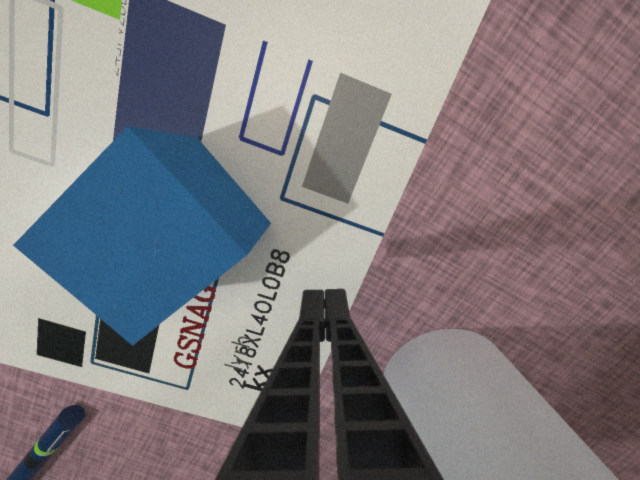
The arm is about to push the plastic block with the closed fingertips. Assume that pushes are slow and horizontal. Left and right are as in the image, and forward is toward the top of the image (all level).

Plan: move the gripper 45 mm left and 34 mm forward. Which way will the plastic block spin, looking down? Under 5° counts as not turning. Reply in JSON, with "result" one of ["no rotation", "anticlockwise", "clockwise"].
{"result": "anticlockwise"}
